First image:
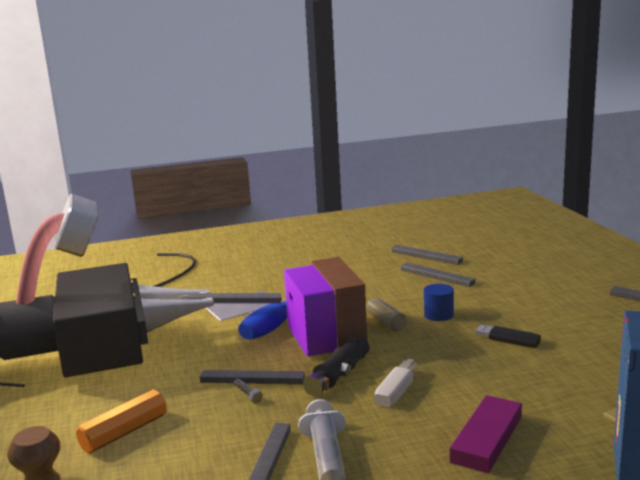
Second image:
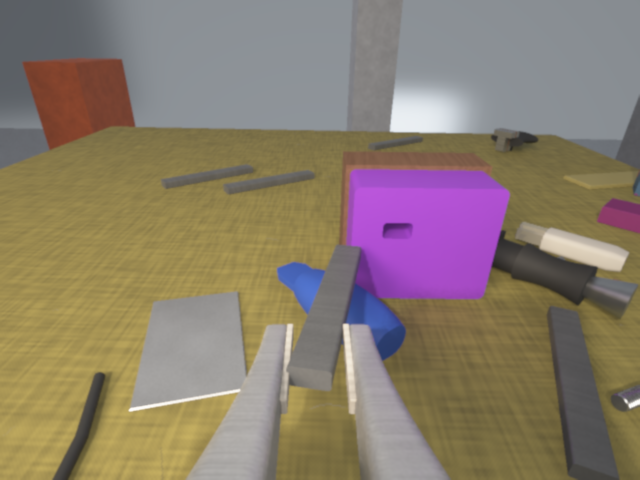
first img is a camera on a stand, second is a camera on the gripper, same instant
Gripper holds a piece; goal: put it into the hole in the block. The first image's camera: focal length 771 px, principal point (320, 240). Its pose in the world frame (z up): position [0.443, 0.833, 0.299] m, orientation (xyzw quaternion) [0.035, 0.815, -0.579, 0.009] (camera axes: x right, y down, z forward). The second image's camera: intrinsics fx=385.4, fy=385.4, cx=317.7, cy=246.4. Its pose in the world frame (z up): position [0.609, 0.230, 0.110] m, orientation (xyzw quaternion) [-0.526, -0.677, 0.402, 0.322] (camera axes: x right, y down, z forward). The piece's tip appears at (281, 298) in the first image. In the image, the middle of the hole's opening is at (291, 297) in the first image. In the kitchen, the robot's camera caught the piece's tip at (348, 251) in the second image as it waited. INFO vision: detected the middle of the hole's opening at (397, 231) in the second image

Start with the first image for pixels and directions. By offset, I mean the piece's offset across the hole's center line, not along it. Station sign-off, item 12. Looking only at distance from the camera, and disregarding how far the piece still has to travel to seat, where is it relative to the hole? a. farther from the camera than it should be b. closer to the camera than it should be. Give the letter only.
a
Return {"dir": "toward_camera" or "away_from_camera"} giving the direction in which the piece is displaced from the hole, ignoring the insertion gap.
{"dir": "away_from_camera"}
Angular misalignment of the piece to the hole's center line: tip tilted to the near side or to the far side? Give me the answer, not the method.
near side
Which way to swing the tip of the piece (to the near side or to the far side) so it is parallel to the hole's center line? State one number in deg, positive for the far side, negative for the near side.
8
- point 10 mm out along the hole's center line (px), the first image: (279, 299)
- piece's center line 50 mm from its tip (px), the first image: (224, 298)
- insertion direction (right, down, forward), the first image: [0.96, -0.14, 0.25]
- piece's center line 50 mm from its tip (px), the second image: (329, 311)
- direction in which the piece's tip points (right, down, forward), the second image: [0.19, -0.37, 0.91]
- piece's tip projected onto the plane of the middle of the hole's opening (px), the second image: (347, 247)
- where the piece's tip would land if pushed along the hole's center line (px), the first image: (285, 297)
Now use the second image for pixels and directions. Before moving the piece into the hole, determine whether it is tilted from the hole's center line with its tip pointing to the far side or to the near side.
far side
